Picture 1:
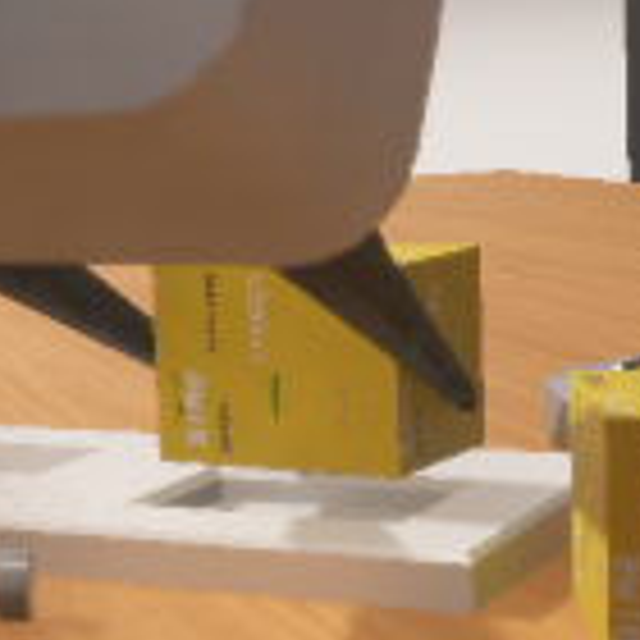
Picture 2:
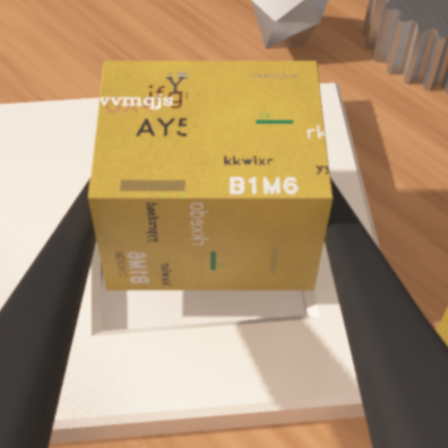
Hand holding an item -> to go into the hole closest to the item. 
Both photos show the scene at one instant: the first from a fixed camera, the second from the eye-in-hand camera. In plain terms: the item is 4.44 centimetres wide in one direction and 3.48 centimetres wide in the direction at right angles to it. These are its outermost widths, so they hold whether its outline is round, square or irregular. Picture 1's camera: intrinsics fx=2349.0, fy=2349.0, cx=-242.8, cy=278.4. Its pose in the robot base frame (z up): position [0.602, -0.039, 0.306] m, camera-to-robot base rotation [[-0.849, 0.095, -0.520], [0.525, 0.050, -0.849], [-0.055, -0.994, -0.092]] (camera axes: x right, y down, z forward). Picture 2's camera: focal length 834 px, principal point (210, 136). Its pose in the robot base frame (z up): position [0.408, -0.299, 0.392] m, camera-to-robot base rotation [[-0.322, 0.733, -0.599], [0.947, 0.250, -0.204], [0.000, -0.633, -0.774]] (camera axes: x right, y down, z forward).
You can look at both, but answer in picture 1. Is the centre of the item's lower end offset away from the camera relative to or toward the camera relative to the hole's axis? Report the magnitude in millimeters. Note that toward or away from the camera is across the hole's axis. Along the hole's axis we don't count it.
Away, 1.3 mm

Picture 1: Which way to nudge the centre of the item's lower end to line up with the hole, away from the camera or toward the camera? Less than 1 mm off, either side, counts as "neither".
Toward

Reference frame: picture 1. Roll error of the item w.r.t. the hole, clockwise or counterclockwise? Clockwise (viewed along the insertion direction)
Clockwise

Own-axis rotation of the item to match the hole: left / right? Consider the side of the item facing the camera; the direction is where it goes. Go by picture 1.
Right

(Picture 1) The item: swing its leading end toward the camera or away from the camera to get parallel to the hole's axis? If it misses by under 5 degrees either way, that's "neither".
neither

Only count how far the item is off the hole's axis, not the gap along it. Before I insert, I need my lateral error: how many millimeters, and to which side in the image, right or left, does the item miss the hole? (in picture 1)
3.6 mm, right
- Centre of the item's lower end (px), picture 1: (321, 453)
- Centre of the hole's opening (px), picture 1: (302, 491)
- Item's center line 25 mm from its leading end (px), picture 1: (317, 311)
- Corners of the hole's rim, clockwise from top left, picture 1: (137, 502), (221, 467), (465, 480), (394, 520)
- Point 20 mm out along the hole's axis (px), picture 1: (298, 378)
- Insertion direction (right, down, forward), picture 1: [0.06, 0.99, 0.09]
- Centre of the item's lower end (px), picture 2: (210, 222)
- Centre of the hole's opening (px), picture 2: (198, 248)
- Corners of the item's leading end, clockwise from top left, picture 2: (118, 162), (302, 162), (314, 291), (106, 291)
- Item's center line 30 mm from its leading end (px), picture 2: (210, 140)
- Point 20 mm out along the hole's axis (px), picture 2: (197, 198)
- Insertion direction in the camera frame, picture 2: [0.00, 0.63, 0.77]
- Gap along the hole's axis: 6.4 mm
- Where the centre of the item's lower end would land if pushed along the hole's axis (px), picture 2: (210, 238)
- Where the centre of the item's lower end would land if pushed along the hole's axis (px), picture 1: (323, 490)
